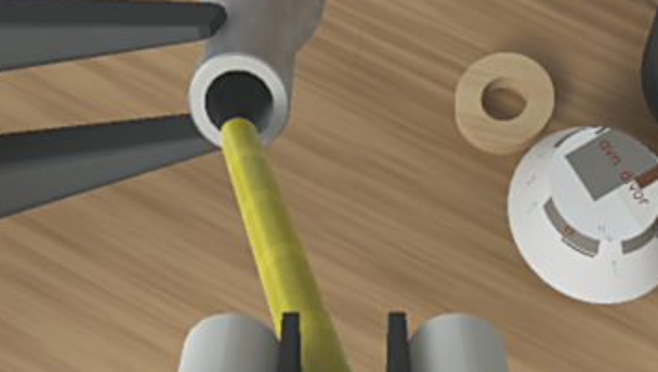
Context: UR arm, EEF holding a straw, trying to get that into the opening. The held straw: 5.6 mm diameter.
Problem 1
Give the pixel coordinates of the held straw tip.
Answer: (238, 137)

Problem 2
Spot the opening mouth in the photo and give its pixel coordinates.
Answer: (239, 104)

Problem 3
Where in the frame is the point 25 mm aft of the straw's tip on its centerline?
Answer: (258, 194)

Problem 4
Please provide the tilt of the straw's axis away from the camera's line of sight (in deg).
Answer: 17.7

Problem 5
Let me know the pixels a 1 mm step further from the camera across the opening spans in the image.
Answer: 6.6

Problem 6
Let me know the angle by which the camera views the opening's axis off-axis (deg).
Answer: 21.0

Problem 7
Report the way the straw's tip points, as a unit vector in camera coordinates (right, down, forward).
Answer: [-0.18, -0.54, 0.82]

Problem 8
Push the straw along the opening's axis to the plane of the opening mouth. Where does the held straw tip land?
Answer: (240, 131)

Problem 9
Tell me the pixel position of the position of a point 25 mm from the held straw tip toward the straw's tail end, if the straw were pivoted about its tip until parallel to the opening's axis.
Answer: (224, 211)

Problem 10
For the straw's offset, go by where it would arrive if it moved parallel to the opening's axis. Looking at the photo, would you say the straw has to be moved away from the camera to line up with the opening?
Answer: No

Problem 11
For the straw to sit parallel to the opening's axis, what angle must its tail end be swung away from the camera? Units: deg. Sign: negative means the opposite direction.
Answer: +7.4

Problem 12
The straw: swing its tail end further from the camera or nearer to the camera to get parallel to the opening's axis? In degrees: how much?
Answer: 7.4 deg further

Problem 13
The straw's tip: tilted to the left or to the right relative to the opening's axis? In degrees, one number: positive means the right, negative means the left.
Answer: -9.1

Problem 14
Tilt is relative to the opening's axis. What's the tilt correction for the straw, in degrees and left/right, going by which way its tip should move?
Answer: 9.1° right
